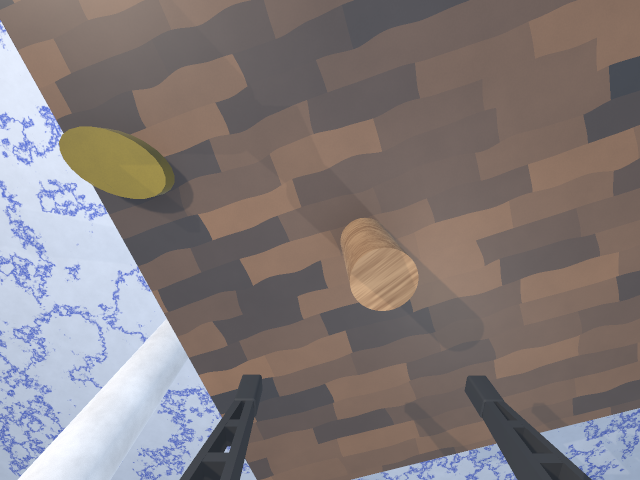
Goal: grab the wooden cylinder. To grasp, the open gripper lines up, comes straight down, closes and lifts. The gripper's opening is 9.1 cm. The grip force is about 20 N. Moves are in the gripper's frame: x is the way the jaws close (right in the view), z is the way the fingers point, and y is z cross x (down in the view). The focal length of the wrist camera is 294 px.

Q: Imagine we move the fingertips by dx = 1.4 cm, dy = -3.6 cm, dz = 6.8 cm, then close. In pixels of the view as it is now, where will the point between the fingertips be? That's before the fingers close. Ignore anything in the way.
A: (372, 256)

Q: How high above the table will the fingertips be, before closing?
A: 2.9 cm

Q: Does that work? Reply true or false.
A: true
